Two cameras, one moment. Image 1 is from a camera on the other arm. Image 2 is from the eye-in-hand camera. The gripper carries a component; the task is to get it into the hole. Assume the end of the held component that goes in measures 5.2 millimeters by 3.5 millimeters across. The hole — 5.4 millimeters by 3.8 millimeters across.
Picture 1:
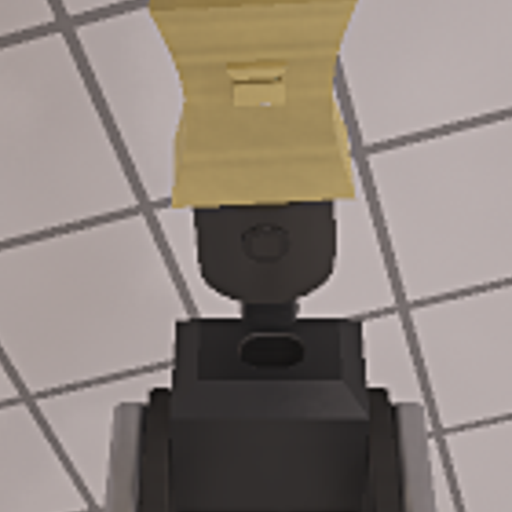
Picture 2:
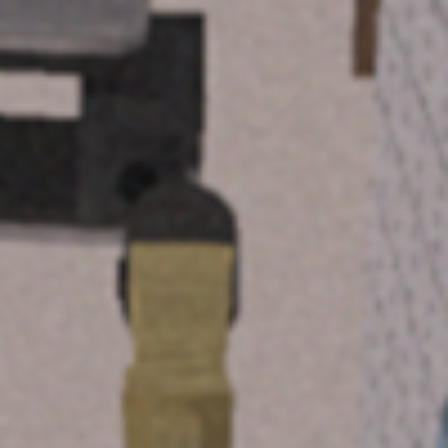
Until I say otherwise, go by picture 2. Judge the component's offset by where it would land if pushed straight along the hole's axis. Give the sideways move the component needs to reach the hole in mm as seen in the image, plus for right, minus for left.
-4.2 mm
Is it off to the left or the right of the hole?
right
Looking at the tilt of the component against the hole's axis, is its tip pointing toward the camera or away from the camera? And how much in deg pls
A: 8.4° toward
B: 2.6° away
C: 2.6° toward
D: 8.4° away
B
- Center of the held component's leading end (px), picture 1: [269, 313]
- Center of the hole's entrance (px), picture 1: [272, 349]
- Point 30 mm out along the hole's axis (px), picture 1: [276, 49]
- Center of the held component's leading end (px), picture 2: [182, 186]
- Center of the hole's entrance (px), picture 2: [139, 185]
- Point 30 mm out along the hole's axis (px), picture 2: [134, 427]
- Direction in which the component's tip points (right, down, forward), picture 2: [0.01, -0.71, 0.70]
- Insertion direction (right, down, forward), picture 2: [0.00, -0.74, 0.67]
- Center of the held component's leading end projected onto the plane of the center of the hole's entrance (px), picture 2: [182, 184]
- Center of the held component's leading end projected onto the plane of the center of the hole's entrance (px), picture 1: [269, 315]
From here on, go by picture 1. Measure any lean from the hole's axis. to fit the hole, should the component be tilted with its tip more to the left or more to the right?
left
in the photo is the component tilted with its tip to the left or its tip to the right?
right
